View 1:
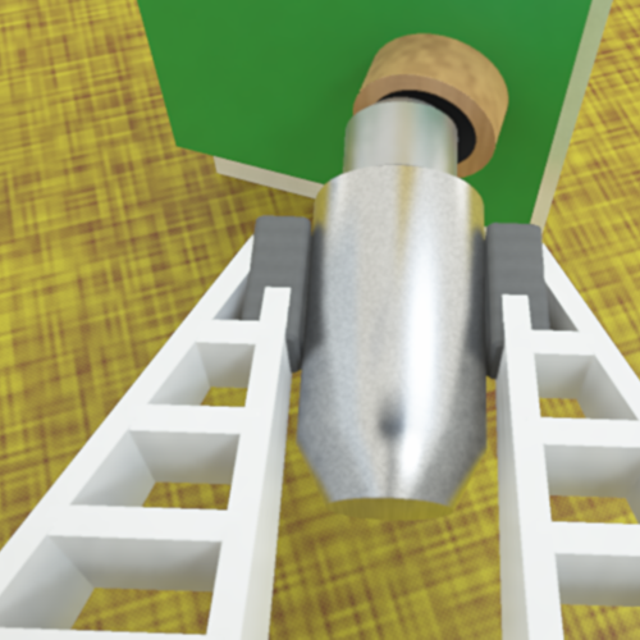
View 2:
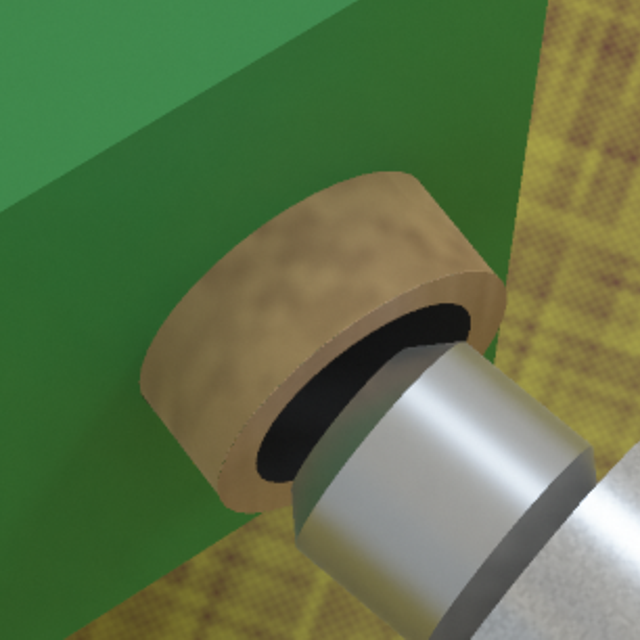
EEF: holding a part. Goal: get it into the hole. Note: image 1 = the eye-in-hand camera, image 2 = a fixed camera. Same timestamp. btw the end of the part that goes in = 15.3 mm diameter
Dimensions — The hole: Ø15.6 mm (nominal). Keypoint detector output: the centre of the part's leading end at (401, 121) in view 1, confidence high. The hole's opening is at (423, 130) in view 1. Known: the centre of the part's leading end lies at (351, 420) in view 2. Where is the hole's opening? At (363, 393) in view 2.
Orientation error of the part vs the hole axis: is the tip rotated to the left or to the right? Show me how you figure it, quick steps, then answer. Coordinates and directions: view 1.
Tip at (401, 121)
50 mm back along its center line: (390, 486)
If it were straight, that would be at (271, 450)
The difference has a component of 125.6 px to the right
At about 8.96 px/mm, that's 125.6 / 8.96 = 14.0 mm
Its rear end leans asin(14.0 / 50) = 16° that way, so its tip points to the left
Answer: Left
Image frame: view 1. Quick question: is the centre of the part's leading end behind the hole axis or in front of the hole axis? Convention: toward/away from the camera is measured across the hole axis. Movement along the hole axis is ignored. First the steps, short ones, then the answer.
View 1: tip at (401, 121), hole at (423, 130)
View 2: tip at (351, 420), hole at (363, 393)
Let g be the gap along the axis, d the offset away from view 1's camera, and s the offset to the right in view 1
s ≈ -3.3 mm
In view 1 it looks -0.1 mm out along the axis: 0.76 g + 0.65 d + 0.01 s = -0.1
In view 2 it looks 0.7 mm out along the axis: 0.94 g + 0.3 d + 0.17 s = 0.7
Solving: g = 2.2 mm, d = -2.7 mm
Answer: In front
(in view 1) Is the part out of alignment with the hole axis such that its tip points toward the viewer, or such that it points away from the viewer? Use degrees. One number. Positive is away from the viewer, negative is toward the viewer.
-5
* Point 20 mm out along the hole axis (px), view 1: (381, 240)
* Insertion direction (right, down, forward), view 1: [0.29, -0.80, 0.52]
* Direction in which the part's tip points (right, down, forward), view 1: [0.03, -0.91, 0.42]
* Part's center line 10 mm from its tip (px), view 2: (485, 531)
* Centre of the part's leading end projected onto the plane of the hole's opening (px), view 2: (328, 391)
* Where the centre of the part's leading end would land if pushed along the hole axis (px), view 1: (406, 109)
